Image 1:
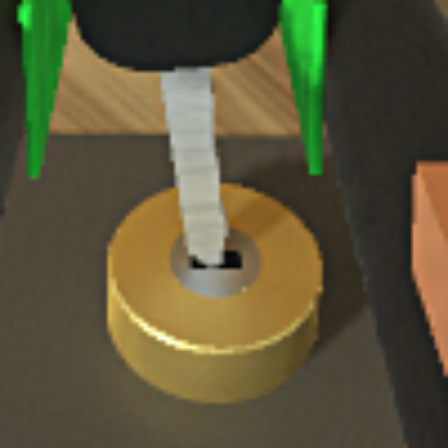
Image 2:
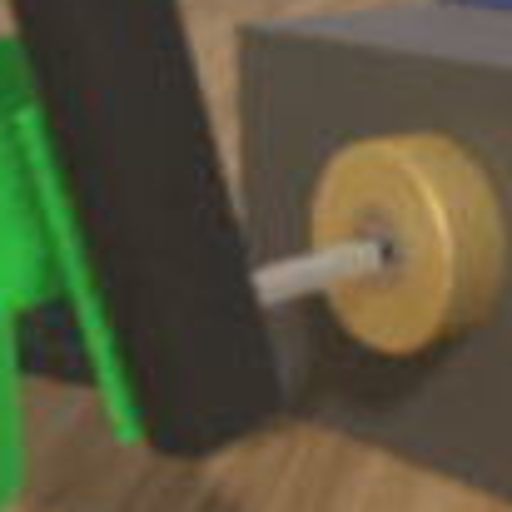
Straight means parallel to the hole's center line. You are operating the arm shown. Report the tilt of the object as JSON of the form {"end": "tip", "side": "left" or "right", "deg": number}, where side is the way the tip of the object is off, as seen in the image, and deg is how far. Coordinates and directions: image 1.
{"end": "tip", "side": "right", "deg": 8.3}

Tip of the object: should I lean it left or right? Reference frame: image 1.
Left.
